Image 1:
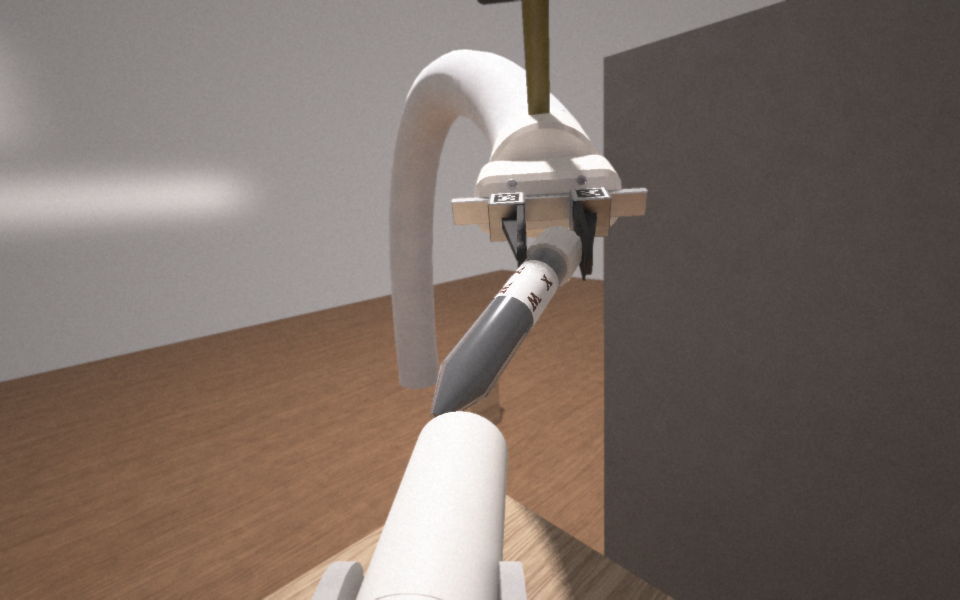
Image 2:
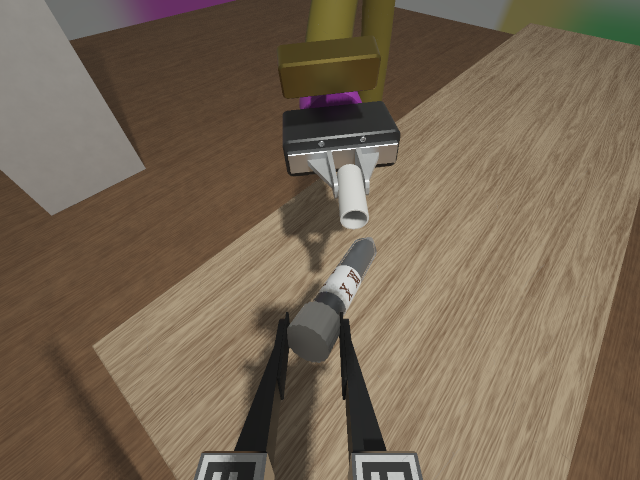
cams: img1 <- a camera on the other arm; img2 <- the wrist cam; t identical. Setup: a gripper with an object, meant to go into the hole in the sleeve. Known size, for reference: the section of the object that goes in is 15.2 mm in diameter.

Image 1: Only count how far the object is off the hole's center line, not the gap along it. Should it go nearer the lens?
Yes

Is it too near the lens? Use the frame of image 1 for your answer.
No

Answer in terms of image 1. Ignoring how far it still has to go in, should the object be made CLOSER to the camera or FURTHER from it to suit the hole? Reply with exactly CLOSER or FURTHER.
CLOSER

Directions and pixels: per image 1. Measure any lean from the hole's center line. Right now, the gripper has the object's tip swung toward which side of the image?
Left

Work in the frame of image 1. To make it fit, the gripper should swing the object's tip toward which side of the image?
Right

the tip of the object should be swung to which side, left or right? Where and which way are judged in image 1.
right

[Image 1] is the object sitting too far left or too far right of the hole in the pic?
too far left

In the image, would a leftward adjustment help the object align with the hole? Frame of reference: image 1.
No

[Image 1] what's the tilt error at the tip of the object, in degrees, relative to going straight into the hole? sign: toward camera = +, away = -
-27°
